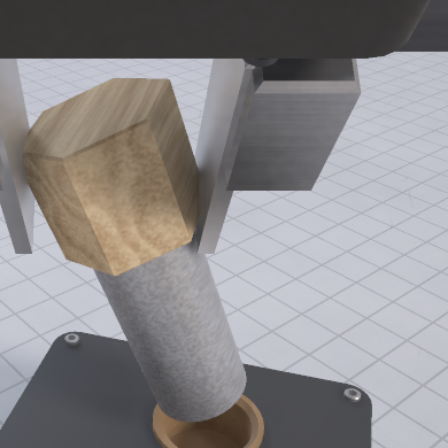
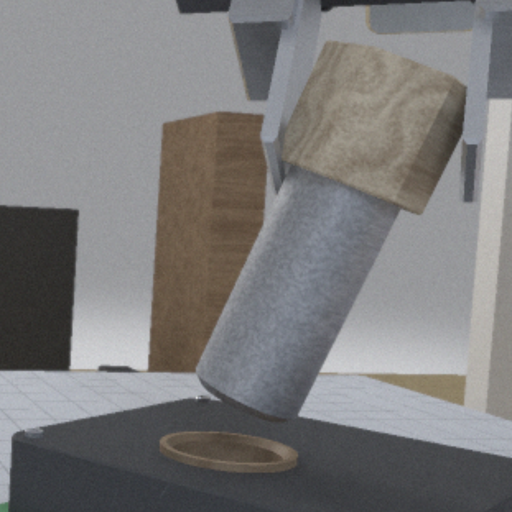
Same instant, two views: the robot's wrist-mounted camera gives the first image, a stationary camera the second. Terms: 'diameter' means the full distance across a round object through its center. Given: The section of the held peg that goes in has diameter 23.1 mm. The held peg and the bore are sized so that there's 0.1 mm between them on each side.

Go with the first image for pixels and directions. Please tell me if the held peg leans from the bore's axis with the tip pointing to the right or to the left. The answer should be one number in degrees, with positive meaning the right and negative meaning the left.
+20
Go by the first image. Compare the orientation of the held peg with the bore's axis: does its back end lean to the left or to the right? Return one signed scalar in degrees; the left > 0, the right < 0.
+20
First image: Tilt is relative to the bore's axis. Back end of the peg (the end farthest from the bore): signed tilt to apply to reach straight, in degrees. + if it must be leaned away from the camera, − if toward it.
5°
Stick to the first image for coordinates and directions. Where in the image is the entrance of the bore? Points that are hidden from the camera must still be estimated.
[208, 420]
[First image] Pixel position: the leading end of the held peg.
[202, 391]
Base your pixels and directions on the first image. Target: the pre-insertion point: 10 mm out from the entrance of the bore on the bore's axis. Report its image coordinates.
[211, 392]
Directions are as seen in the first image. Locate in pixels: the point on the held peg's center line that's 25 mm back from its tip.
[172, 318]
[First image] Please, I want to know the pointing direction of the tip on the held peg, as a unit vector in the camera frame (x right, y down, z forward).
[0.35, 0.70, 0.62]
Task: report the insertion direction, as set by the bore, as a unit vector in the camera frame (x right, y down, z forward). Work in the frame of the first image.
[0.00, 0.76, 0.65]
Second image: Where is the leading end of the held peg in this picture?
[241, 400]
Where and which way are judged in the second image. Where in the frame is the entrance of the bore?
[227, 446]
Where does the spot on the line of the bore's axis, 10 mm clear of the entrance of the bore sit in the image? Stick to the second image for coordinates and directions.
[230, 401]
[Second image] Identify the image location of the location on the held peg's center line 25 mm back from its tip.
[292, 295]
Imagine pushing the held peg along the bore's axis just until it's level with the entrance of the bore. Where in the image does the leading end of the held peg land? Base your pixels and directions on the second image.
[238, 448]
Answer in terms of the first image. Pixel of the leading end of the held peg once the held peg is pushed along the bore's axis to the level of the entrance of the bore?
[199, 420]
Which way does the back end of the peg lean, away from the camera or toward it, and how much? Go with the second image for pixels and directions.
Toward the camera, 3 degrees.
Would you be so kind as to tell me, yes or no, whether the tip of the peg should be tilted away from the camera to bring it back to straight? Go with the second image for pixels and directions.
No
